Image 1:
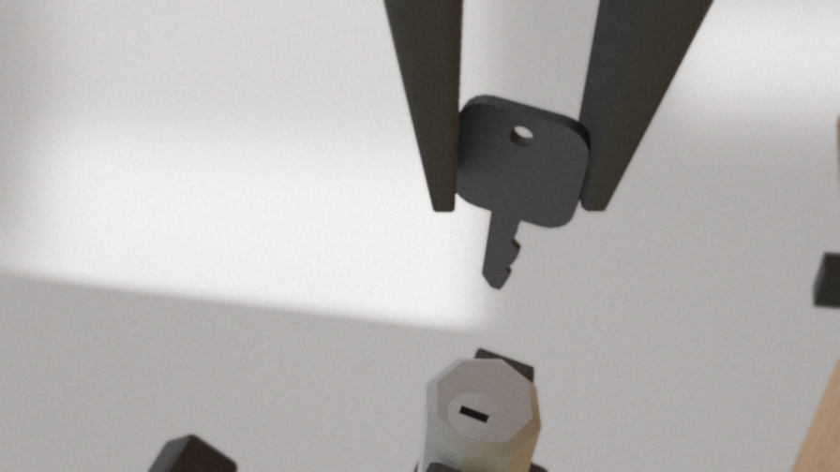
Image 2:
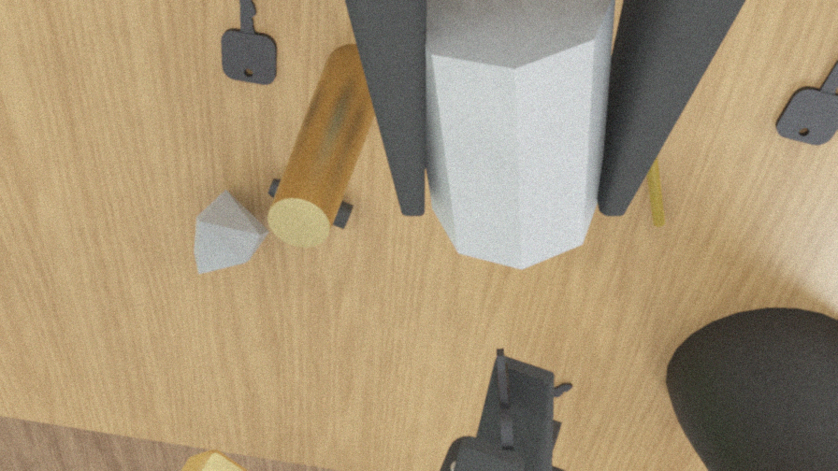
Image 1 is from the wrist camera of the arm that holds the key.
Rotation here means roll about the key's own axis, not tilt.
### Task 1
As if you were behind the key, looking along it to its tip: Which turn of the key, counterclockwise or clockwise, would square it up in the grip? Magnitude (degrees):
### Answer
counterclockwise, 22 degrees
